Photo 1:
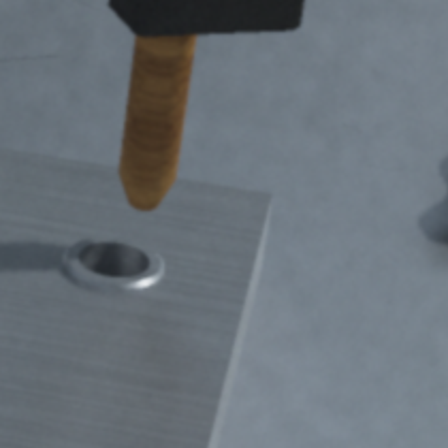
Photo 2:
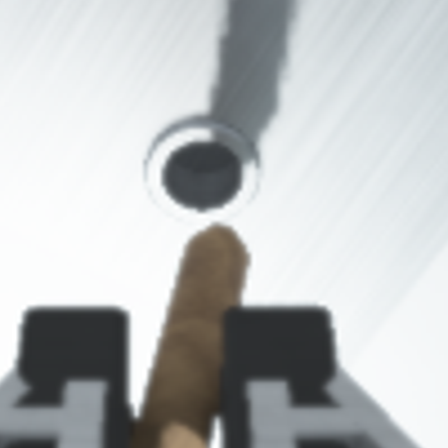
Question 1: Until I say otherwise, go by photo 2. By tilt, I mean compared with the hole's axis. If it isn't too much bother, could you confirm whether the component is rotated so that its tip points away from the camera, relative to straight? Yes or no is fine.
Yes
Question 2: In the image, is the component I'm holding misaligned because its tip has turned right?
Yes
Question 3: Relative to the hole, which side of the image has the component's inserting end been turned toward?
Right
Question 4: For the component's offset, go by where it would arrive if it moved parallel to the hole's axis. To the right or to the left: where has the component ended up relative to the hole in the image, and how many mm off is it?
To the right, 1.8 mm
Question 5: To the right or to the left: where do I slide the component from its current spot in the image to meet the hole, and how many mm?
To the left, 1.8 mm
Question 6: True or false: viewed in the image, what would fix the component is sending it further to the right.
False
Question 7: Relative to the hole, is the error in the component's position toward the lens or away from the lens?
Away from the lens
